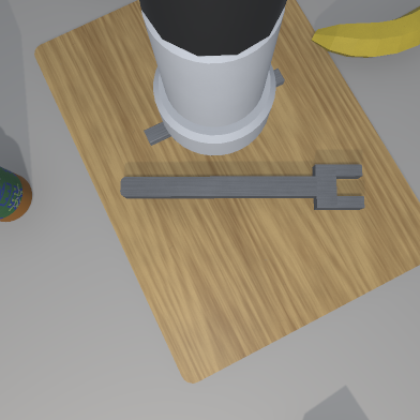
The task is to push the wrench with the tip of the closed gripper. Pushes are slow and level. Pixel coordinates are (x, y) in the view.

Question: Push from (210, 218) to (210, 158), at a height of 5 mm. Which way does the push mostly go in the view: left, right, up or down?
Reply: up

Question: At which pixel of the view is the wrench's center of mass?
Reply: (251, 187)

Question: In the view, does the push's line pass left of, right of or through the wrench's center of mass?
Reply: Left of it

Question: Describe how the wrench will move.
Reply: It slides, and turns clockwise by about 25° (seen from above).
